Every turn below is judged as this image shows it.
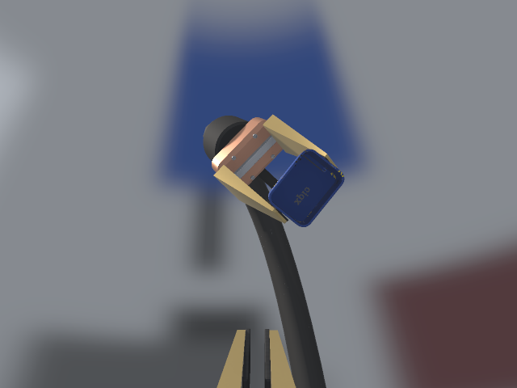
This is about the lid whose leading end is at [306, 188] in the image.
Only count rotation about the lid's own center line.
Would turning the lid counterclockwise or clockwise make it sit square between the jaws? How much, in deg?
clockwise, 6°

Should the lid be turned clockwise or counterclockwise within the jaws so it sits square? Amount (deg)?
clockwise, 6°
